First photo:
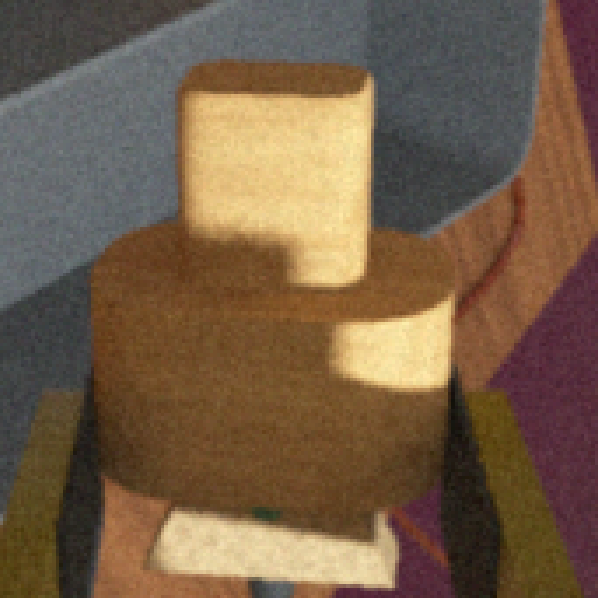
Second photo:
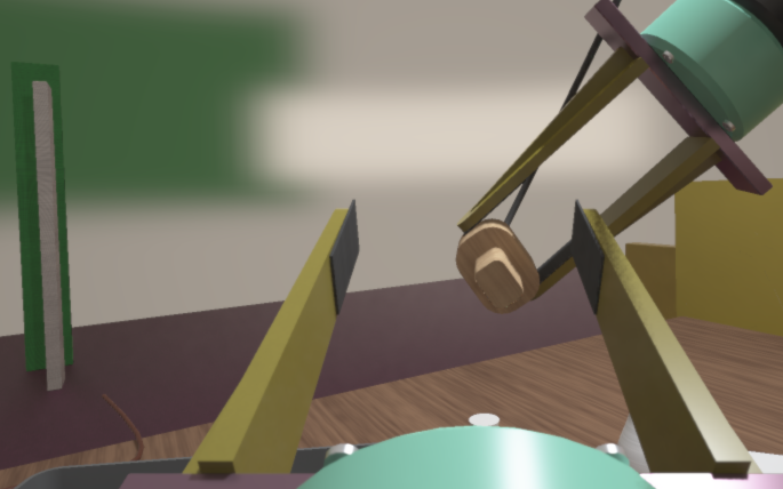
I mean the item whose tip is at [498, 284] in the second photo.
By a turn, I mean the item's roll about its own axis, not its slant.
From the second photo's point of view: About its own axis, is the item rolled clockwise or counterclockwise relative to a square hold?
clockwise

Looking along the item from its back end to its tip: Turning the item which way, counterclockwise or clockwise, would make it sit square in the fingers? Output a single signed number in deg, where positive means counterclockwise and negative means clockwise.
-7.4

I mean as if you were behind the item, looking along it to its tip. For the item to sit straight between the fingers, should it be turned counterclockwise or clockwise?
clockwise

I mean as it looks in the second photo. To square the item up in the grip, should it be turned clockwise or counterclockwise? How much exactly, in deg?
counterclockwise, 7.4 degrees
